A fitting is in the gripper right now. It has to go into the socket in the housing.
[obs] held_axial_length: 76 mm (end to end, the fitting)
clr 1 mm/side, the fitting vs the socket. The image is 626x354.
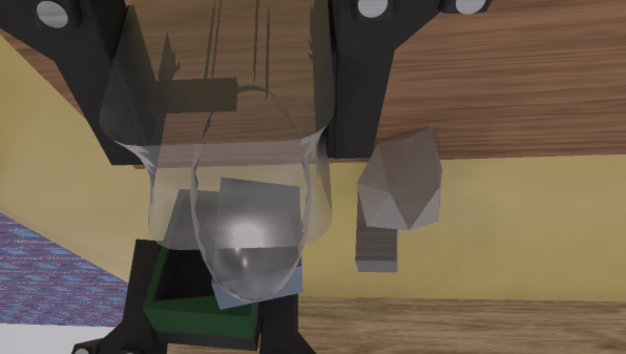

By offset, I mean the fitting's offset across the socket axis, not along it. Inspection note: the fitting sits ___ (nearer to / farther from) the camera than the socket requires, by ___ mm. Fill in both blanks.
Nearer to, 7.6 mm

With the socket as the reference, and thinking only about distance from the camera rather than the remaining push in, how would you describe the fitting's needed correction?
Further from the camera

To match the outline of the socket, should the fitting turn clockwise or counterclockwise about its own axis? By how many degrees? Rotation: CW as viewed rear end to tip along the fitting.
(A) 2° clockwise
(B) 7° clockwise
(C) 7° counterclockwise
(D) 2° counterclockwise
B

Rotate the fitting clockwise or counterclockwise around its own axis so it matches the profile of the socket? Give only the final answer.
clockwise

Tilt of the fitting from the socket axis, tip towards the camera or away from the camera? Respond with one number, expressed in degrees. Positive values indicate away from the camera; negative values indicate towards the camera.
1

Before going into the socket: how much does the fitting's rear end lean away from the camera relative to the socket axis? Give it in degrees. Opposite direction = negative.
-1

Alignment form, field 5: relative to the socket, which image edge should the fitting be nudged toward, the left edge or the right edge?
Left edge

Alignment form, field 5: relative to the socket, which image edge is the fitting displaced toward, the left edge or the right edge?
Right edge

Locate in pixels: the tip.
[263, 256]

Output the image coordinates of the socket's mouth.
[211, 247]

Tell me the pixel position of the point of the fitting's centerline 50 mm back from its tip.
[243, 133]

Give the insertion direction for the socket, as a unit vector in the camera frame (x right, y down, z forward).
[0.03, 0.57, 0.82]

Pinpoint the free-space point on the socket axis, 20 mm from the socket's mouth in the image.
[199, 205]

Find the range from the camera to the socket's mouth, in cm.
16.7 cm

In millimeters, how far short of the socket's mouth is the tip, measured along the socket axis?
0.7 mm

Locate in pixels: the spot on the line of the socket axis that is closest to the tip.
[211, 246]

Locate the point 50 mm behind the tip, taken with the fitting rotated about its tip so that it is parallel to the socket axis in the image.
[244, 129]

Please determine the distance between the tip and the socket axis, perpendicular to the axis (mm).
16.4 mm
